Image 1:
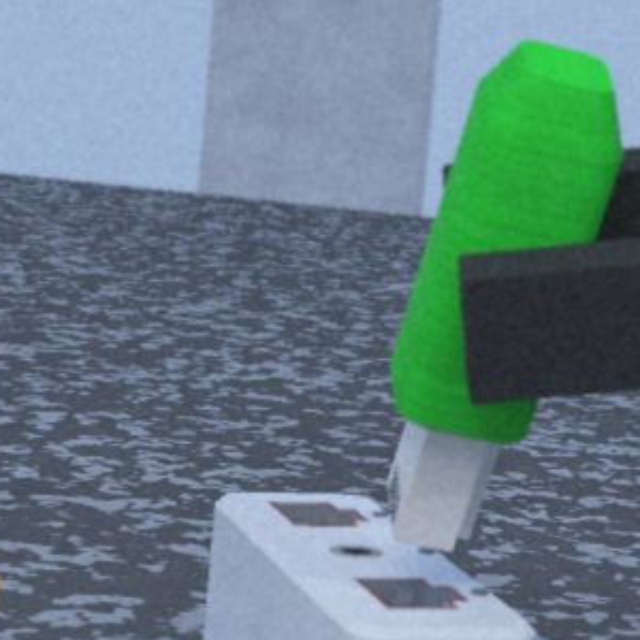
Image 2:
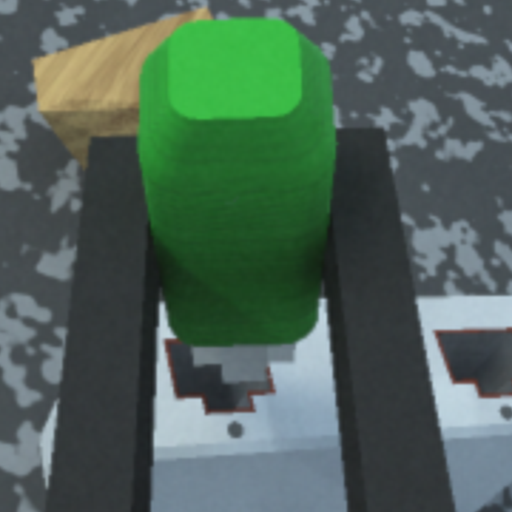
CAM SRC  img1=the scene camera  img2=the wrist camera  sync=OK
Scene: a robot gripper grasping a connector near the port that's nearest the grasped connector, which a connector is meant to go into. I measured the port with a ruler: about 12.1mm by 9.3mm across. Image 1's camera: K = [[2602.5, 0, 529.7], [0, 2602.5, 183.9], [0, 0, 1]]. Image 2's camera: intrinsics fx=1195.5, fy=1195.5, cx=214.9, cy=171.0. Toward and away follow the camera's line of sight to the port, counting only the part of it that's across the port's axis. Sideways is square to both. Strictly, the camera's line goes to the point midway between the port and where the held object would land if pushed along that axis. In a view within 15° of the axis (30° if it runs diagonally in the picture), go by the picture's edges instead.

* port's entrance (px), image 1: [405, 593]
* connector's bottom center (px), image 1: [418, 518]
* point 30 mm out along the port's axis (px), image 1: [430, 320]
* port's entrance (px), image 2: [219, 366]
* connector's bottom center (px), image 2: [243, 337]
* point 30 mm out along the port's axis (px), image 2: [308, 226]
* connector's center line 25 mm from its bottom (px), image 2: [240, 241]
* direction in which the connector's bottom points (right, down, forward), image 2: [0.03, 0.50, 0.86]
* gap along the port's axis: 8.3 mm
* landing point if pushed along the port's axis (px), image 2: [221, 371]
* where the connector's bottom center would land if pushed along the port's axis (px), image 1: [411, 593]
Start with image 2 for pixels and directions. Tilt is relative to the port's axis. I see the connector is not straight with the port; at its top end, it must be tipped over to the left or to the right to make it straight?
It must be tipped to the right.
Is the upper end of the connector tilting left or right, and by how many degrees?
Left, 13 degrees
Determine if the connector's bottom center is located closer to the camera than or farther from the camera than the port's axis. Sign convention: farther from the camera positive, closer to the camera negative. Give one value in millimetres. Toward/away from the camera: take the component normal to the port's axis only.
-0.5
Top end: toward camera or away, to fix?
away
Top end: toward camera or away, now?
toward
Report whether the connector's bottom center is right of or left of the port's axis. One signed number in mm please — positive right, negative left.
+0.5
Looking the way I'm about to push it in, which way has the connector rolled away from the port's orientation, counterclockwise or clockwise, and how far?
Clockwise, 10°.
